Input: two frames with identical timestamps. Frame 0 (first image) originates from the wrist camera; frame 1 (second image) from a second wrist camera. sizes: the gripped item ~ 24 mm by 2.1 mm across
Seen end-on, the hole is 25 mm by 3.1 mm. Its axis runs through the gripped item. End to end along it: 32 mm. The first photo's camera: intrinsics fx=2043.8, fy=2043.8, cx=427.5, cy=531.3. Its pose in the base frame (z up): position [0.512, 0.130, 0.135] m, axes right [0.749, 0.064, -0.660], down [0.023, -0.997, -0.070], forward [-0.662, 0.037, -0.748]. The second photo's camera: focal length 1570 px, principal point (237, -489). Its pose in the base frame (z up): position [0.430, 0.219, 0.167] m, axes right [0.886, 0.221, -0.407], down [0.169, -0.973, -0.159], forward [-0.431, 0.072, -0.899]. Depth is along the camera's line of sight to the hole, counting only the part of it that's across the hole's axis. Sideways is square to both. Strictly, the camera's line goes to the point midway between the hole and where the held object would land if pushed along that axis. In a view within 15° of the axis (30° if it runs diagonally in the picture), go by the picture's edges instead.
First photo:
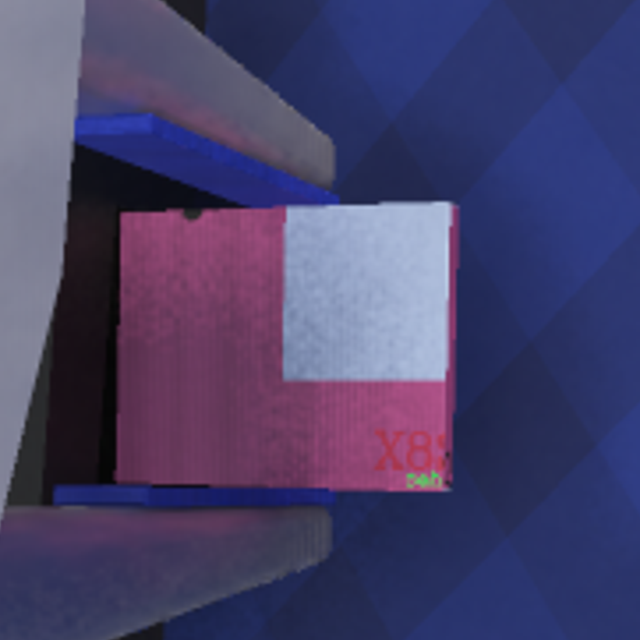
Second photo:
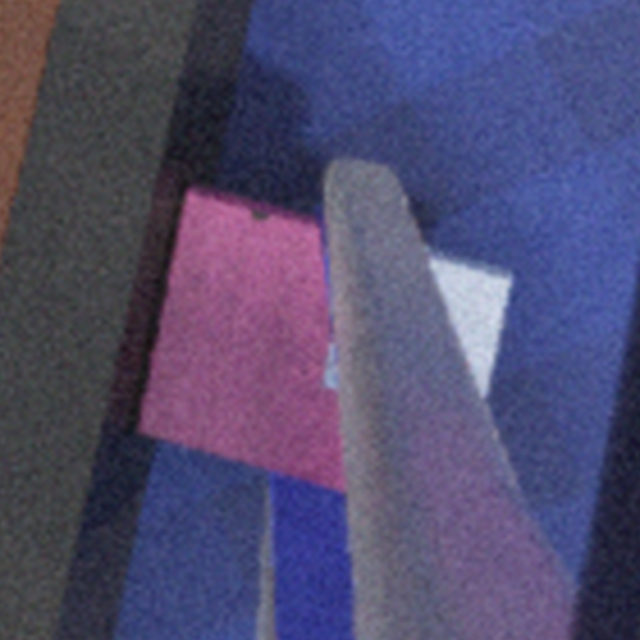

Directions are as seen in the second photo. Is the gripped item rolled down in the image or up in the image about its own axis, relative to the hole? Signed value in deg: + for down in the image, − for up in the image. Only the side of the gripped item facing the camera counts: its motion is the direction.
4.6

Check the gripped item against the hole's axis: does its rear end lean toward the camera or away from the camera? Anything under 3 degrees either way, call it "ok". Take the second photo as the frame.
away

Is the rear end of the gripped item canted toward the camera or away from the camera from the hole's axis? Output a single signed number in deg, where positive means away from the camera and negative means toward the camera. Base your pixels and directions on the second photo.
15.9

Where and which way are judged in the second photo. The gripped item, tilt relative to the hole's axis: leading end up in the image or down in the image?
down

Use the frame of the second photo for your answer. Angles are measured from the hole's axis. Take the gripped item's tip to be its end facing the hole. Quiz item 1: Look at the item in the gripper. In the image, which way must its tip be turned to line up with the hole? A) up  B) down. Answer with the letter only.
A

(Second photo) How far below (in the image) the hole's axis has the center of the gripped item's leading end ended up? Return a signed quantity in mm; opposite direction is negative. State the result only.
0.1
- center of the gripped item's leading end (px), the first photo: (123, 348)
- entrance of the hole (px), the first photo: (119, 347)
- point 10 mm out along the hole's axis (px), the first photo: (194, 343)
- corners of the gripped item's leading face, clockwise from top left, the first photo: (119, 212), (132, 215), (127, 482), (114, 482)
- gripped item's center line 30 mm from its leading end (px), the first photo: (429, 348)
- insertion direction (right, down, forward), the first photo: [-0.75, -0.02, 0.66]
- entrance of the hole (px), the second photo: (159, 302)
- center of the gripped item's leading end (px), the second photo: (164, 306)
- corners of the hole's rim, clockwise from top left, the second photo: (180, 180), (194, 173), (138, 424), (123, 436)
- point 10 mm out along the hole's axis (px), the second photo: (249, 342)
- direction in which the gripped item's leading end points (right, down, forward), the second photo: [-0.97, -0.20, 0.14]
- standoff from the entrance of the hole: 0.6 mm
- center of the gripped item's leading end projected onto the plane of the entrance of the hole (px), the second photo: (159, 304)
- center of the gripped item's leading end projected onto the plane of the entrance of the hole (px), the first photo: (119, 348)

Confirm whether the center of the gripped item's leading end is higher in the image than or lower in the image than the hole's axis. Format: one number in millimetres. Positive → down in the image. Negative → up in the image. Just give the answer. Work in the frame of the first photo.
0.1

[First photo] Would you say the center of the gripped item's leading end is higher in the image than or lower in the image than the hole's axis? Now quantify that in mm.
lower, 0.1 mm
